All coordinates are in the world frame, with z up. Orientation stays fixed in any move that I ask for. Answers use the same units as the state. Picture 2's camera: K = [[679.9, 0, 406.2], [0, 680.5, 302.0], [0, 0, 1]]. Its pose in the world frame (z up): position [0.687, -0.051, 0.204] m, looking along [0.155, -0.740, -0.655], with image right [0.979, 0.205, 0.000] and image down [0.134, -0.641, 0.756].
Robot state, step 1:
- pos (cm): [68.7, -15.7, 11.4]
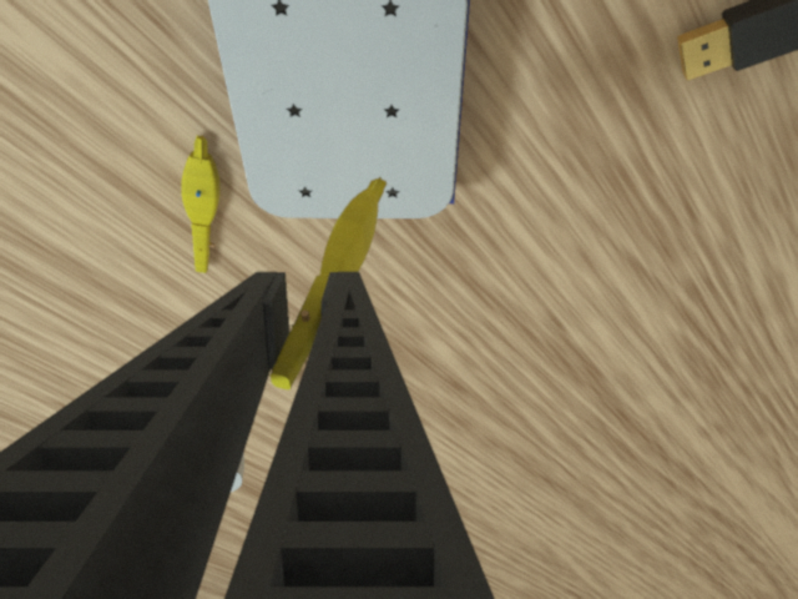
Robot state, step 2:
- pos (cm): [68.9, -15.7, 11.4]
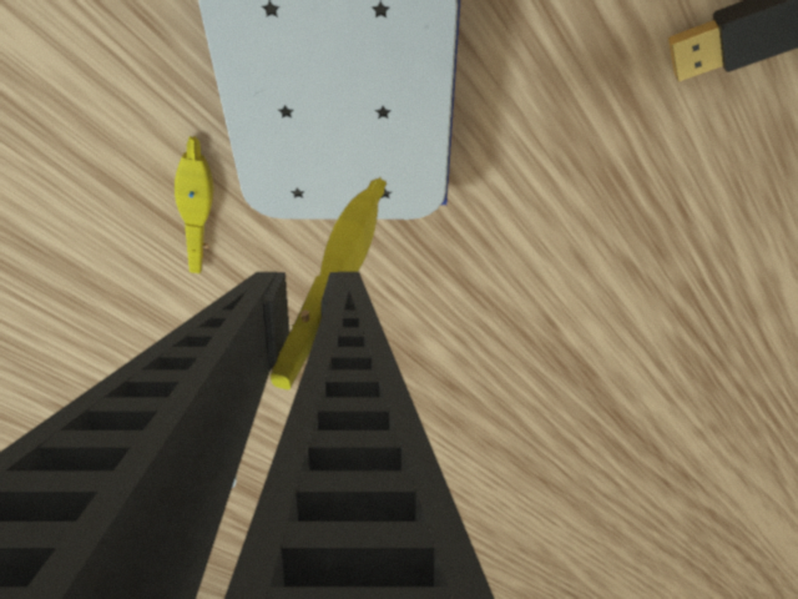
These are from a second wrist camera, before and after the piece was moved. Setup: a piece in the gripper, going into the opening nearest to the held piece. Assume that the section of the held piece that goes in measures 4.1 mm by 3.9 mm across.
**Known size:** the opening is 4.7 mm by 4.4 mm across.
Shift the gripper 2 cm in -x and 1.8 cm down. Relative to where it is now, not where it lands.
[-2.0, 0.0, -1.8]
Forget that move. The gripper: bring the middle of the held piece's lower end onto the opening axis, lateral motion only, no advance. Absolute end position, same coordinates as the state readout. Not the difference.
[68.9, -15.8, 11.4]
